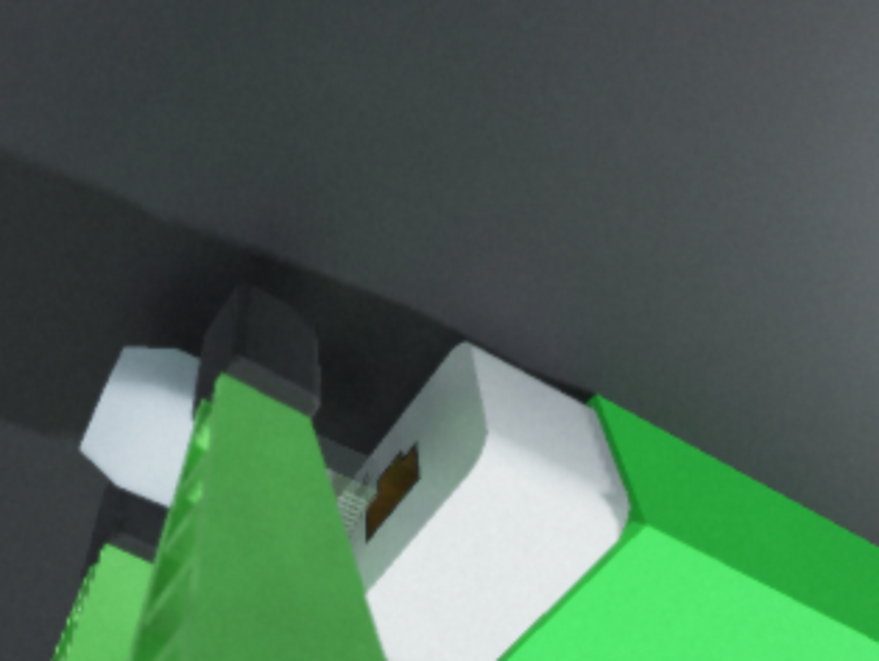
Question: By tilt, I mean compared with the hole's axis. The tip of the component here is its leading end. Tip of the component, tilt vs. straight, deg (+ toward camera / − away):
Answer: 5°

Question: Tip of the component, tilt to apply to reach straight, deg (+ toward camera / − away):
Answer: -5°

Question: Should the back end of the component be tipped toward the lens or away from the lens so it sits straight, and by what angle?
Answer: Toward the lens, 5°

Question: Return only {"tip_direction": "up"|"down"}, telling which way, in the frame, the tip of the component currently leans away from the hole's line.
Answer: {"tip_direction": "up"}

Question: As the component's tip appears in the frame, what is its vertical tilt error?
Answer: Tip tilted up

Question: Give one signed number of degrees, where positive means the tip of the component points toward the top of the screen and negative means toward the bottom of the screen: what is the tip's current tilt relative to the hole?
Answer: 2

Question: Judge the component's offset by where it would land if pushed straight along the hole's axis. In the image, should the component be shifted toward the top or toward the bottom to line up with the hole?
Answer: Toward the top

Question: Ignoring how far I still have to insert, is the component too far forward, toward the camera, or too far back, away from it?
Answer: It's too far forward.
